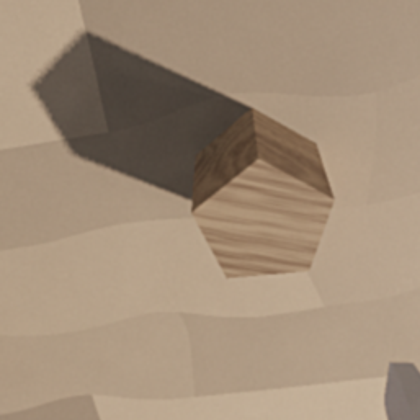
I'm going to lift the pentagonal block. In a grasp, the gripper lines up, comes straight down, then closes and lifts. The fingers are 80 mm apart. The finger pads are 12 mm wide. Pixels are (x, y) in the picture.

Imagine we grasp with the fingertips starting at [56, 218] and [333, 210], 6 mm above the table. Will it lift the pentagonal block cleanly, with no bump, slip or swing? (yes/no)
yes
